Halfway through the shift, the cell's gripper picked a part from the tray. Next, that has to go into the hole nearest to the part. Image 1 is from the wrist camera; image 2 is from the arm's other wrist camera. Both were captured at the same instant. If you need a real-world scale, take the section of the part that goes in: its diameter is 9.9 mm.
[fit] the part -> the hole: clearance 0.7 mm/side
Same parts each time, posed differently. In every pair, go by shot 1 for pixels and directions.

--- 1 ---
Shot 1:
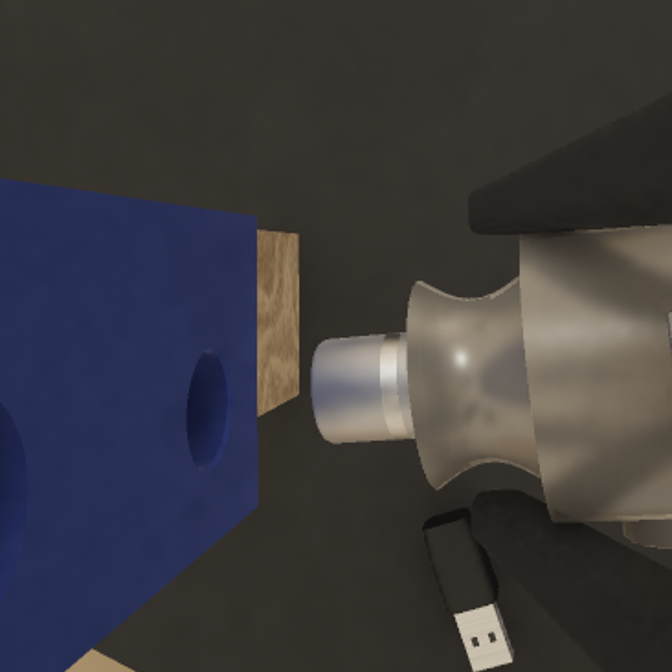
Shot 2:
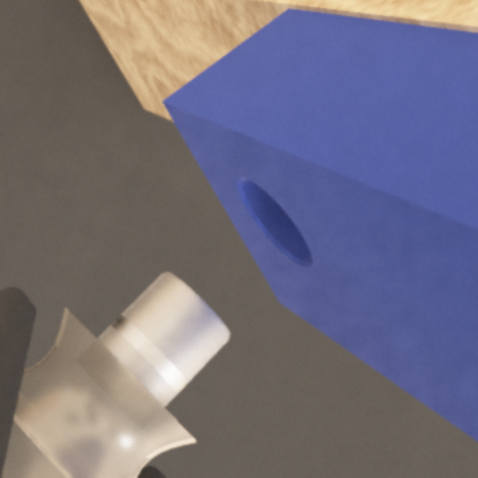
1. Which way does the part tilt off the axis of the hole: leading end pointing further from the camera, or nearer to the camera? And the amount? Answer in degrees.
further, 3.8 degrees
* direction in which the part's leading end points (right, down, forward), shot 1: [-0.96, 0.12, 0.25]

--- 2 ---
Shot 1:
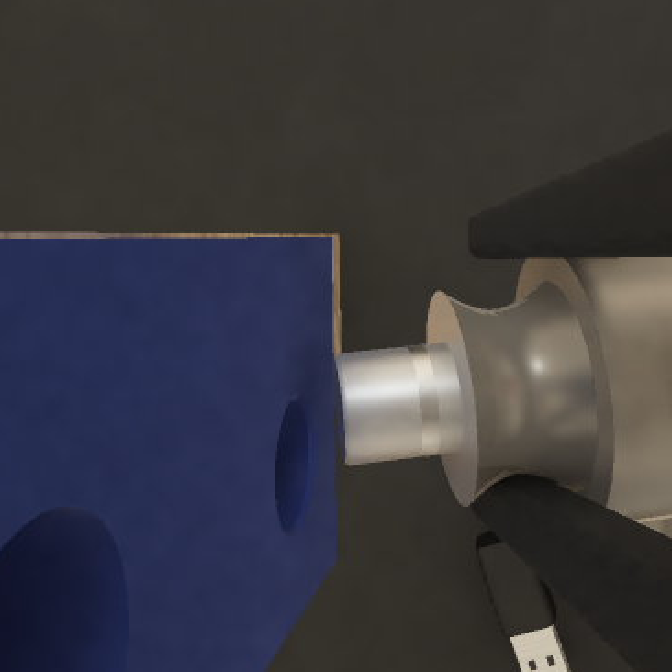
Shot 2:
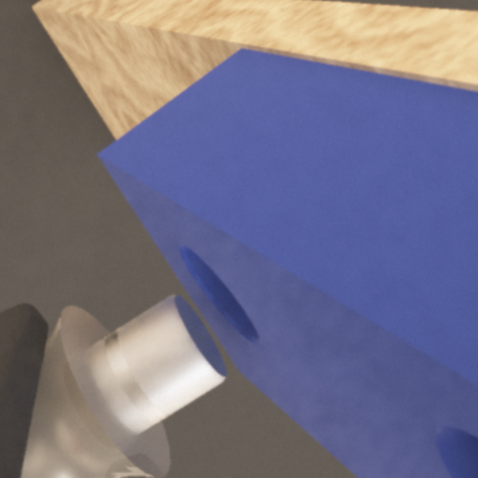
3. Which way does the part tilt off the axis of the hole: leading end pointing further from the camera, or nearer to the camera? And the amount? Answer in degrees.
nearer, 17.6 degrees
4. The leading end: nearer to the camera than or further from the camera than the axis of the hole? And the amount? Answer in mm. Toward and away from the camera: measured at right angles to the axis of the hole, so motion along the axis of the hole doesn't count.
further, 1.8 mm
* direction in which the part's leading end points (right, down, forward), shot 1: [-0.99, 0.09, -0.12]

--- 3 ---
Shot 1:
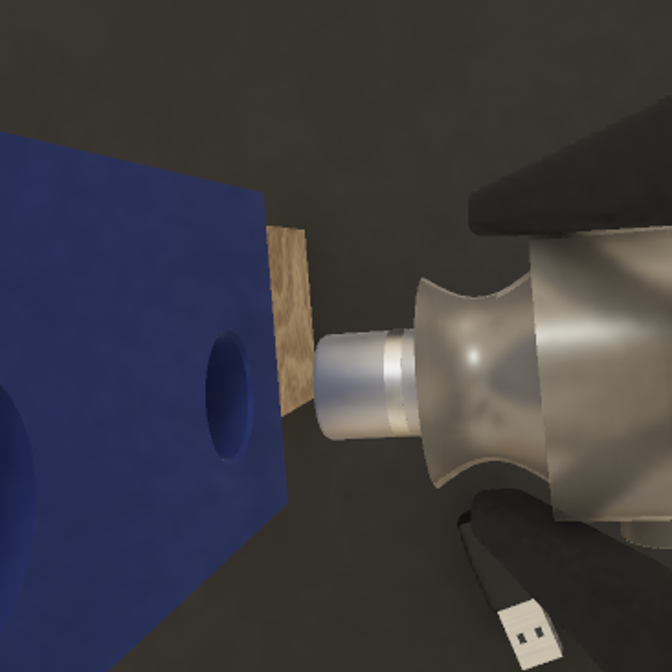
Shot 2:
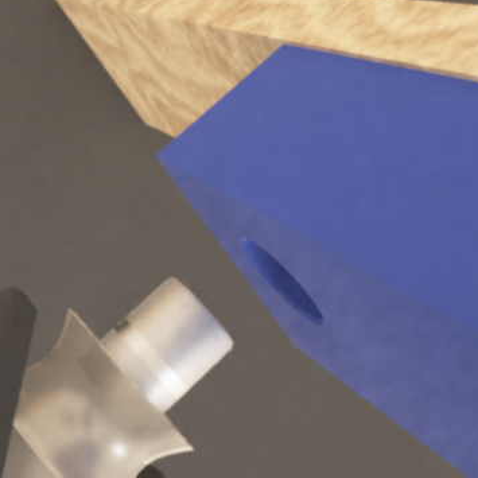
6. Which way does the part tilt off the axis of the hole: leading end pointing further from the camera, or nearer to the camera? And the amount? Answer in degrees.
0.0 degrees
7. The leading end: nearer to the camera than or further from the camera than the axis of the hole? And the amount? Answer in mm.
further, 5.3 mm
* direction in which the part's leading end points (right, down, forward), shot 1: [-0.97, 0.09, 0.20]

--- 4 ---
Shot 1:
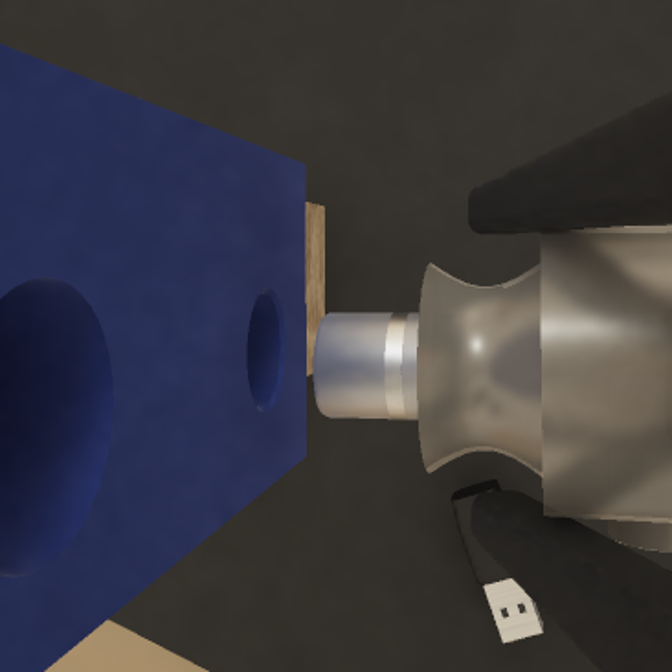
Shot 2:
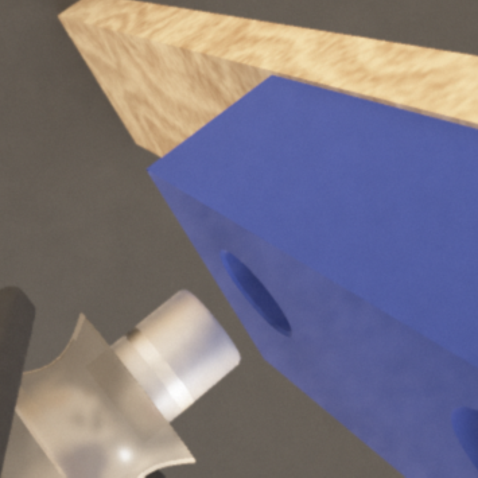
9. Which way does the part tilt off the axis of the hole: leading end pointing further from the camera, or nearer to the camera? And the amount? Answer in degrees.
0.0 degrees
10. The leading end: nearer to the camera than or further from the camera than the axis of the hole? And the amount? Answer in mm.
nearer, 0.8 mm
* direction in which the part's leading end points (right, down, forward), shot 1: [-0.98, 0.01, 0.20]

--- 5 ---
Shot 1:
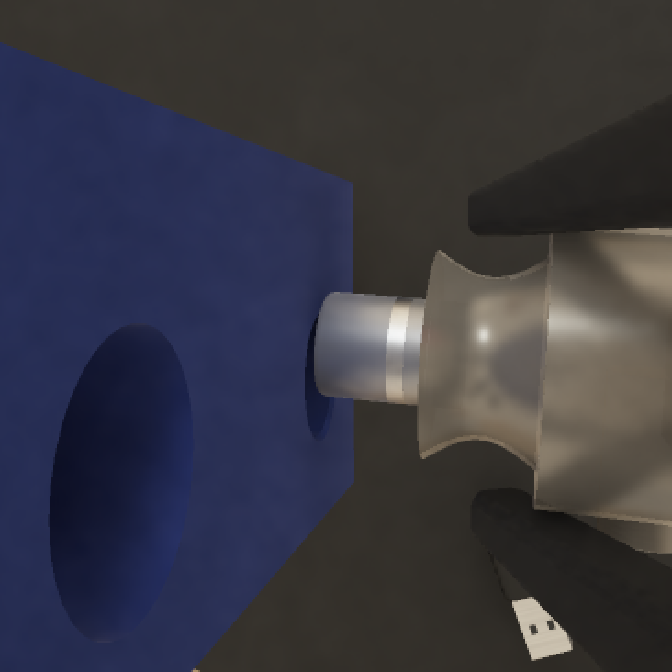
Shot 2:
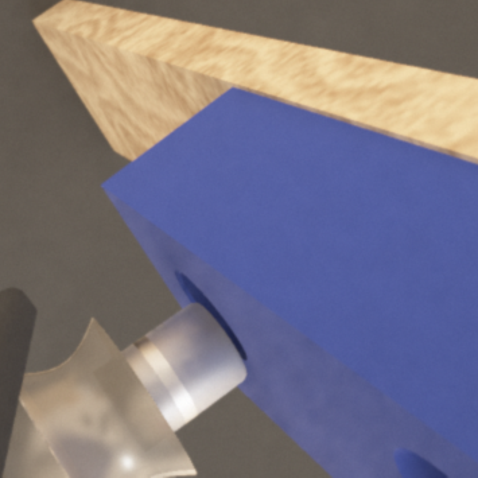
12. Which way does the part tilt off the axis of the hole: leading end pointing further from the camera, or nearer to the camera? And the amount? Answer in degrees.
nearer, 1.2 degrees
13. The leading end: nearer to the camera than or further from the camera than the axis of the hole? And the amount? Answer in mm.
nearer, 0.5 mm
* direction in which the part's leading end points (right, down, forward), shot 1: [-0.98, -0.06, 0.19]

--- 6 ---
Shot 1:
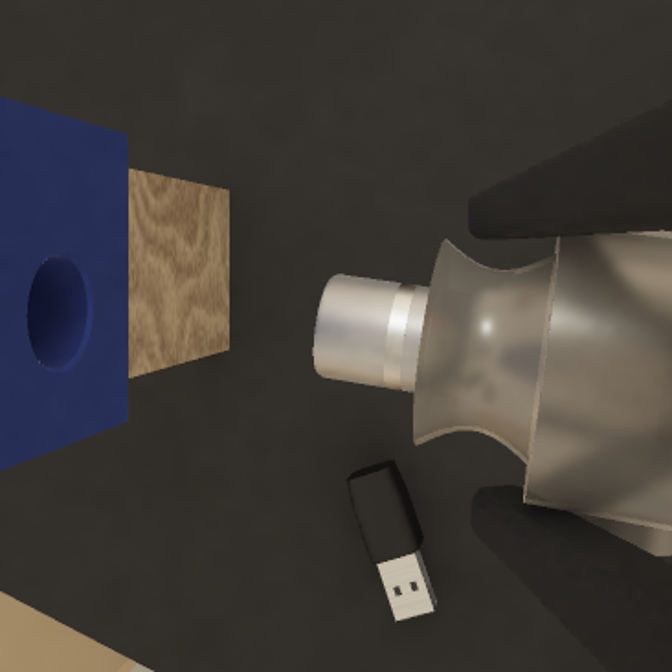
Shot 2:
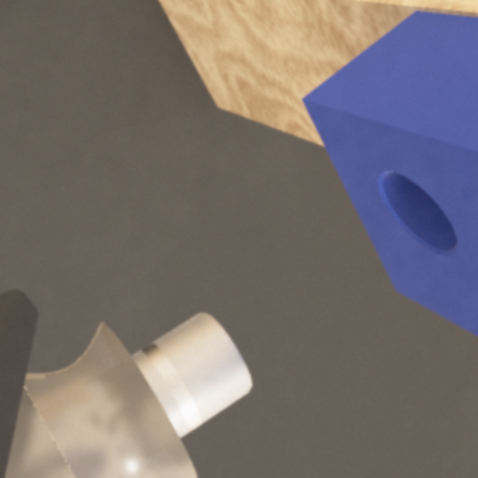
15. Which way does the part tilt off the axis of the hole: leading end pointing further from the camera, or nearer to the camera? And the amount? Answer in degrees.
nearer, 1.1 degrees
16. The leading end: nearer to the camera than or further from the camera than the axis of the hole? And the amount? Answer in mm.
further, 1.7 mm
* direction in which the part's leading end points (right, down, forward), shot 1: [-0.97, -0.13, 0.20]
